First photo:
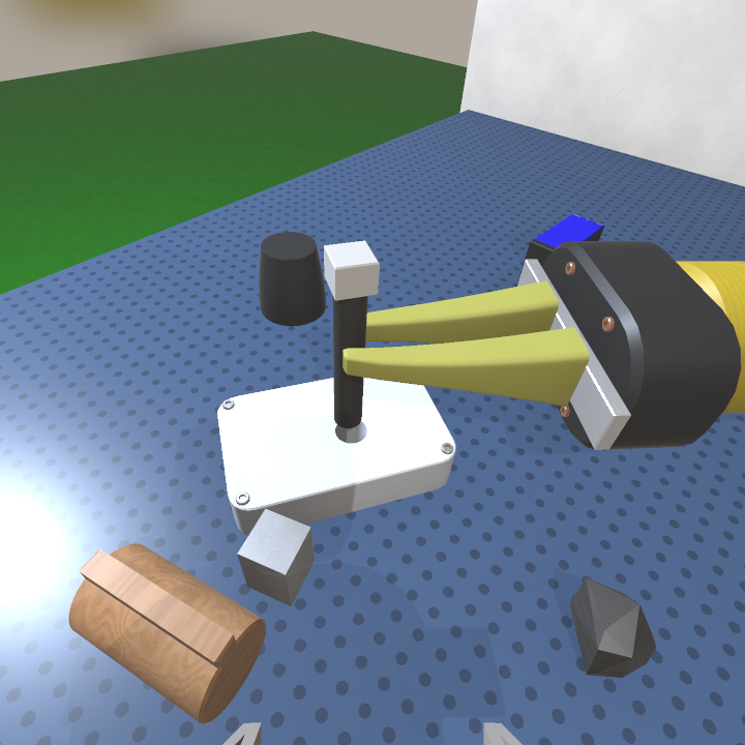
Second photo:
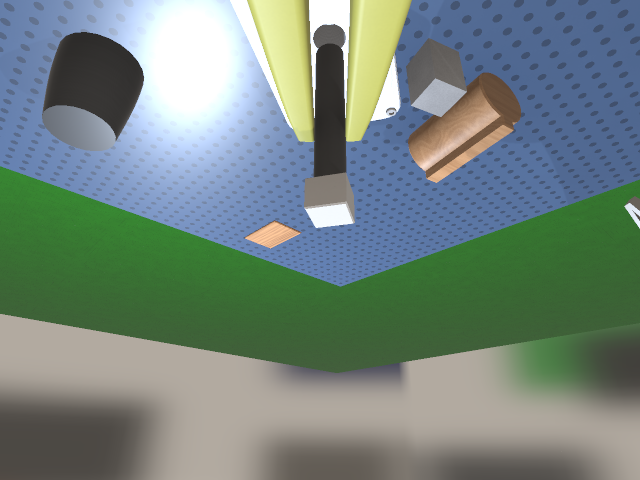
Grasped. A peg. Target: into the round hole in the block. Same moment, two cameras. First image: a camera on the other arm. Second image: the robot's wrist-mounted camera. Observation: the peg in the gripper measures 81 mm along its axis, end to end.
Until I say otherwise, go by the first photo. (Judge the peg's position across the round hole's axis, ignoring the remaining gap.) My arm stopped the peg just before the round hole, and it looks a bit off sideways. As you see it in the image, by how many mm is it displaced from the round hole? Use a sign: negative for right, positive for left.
+1.6 mm

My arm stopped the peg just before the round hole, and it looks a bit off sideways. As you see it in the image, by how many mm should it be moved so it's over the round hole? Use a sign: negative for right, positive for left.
-1.6 mm

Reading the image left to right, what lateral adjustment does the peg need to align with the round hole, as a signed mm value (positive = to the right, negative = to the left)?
+1.6 mm
